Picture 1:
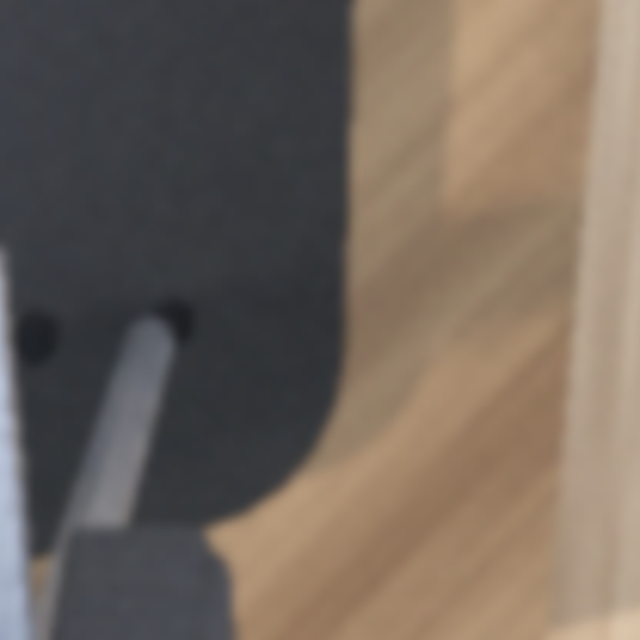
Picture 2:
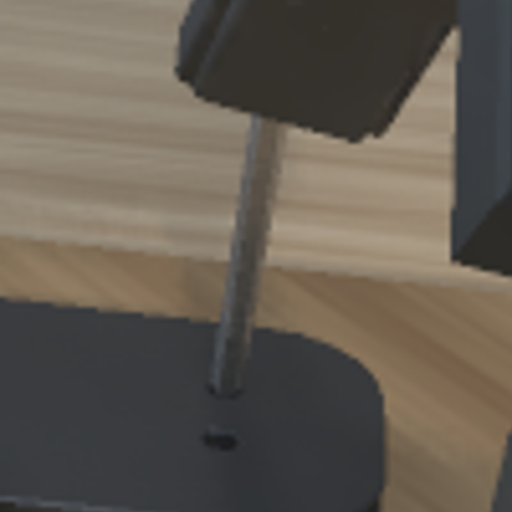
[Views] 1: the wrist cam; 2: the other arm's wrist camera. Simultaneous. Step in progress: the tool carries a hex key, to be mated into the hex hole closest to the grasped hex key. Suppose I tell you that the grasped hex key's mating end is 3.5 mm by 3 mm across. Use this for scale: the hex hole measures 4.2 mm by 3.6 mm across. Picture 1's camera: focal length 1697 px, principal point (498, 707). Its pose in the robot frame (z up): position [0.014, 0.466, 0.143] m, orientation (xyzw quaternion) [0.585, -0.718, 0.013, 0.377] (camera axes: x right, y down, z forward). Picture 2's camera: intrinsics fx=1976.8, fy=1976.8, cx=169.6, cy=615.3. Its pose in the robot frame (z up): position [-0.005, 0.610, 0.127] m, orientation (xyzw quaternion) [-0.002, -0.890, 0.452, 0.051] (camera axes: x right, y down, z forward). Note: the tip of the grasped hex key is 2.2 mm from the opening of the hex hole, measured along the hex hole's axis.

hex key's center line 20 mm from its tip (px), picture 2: (243, 278)
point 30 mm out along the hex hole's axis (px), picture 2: (255, 135)
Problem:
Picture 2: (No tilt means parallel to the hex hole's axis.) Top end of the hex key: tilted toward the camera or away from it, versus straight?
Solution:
Toward
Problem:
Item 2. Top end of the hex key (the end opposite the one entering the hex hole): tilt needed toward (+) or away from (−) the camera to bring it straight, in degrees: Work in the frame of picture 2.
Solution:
-29°
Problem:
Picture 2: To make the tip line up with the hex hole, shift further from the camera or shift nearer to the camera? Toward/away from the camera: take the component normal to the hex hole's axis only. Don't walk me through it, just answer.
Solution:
further
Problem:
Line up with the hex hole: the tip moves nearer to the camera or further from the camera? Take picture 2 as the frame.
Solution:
further
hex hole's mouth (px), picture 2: (225, 388)
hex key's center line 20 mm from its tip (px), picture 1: (125, 425)
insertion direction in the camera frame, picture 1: [-0.56, -0.42, 0.72]
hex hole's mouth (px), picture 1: (173, 326)
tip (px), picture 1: (151, 337)
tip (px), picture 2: (226, 383)
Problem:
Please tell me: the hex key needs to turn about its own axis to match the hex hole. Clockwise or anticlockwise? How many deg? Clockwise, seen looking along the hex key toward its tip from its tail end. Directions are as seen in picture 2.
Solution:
Can't tell exactly from this view: somewhere between 27° clockwise and 9° anticlockwise. I'd look again from closer, or from another side.
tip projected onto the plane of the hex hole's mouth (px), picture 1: (139, 330)
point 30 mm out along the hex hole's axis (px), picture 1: (360, 443)
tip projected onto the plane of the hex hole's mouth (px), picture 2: (224, 400)
